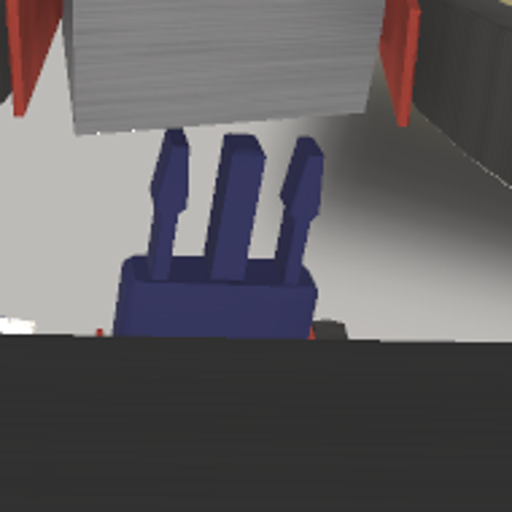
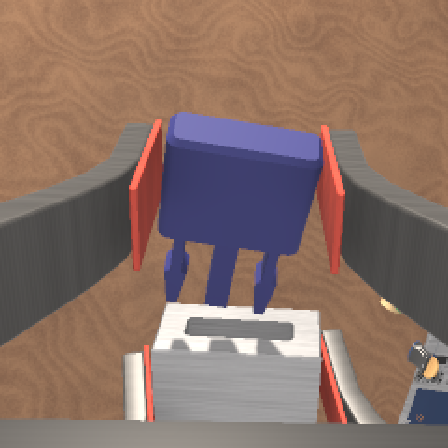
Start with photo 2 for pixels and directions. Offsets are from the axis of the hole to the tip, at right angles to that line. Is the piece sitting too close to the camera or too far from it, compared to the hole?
Too close
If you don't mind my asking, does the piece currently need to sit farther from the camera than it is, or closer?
farther
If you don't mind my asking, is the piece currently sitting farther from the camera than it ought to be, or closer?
closer
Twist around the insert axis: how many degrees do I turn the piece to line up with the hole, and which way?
3°, clockwise
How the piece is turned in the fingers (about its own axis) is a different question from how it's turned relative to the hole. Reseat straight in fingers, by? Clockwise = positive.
-2°
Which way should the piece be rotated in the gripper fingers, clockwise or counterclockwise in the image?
Counterclockwise
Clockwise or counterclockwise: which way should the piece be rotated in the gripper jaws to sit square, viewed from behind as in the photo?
Counterclockwise
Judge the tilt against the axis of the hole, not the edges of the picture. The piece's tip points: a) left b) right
a
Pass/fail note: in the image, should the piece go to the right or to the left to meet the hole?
To the right
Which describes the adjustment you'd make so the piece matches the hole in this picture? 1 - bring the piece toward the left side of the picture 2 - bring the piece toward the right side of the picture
2
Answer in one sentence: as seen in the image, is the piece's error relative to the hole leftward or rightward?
Its error is leftward.
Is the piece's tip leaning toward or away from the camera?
It's leaning away from the camera.
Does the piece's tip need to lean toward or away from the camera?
It needs to lean toward the camera.
